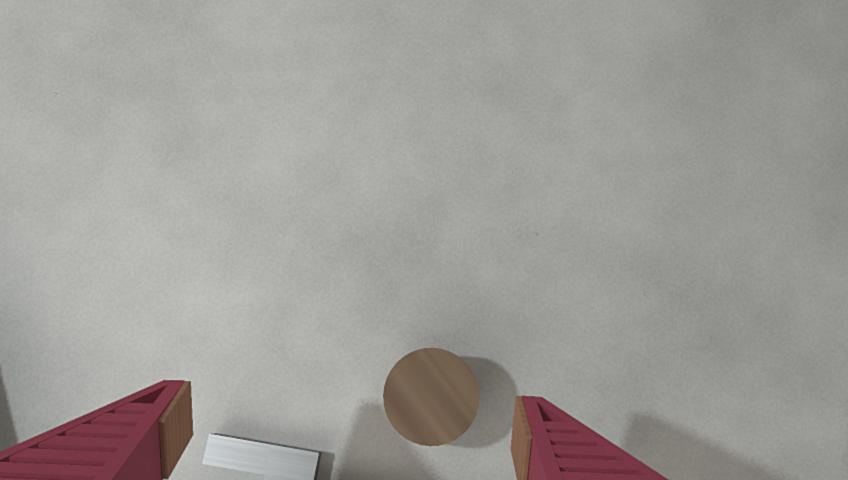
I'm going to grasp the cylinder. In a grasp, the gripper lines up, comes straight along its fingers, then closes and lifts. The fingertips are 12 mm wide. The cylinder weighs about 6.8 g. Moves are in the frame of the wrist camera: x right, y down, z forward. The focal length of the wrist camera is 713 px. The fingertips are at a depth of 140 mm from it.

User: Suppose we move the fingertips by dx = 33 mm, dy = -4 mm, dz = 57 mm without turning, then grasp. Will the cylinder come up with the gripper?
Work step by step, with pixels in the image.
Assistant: Open fingertips: (377, 343) and (604, 354)
Their height above the table: 11 mm
Way in: clear.
The fingers overlap it by 18 mm from their tips.
Width at the pads: 23 mm
Once gripped, the pads press on it about 10° from head-on.
Weight: about 6.8 g
Center of mass: (429, 397)
The pads can hold that.
Answer: Yes.
